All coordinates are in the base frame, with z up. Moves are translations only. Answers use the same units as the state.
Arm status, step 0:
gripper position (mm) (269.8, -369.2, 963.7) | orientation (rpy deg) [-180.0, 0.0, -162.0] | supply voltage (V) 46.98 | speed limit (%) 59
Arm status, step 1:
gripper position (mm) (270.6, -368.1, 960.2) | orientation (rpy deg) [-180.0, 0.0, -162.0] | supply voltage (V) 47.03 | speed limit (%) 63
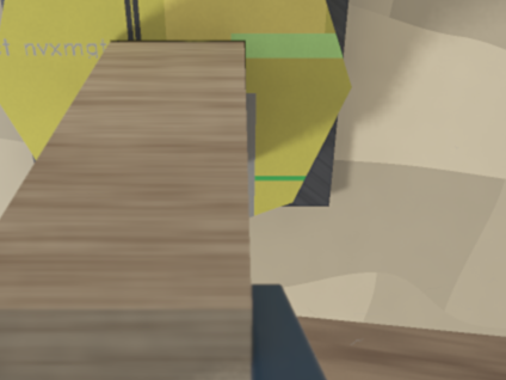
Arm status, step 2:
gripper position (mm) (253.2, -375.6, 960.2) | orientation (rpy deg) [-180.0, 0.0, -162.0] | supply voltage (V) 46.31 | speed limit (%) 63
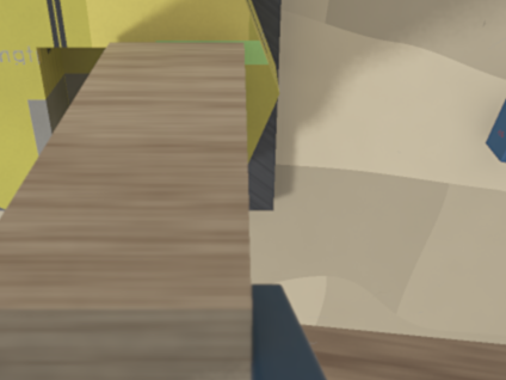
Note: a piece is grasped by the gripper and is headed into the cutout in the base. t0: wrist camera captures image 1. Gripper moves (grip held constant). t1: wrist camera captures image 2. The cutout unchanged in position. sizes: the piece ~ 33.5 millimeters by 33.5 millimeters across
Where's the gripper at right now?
(253.2, -375.6, 960.2)
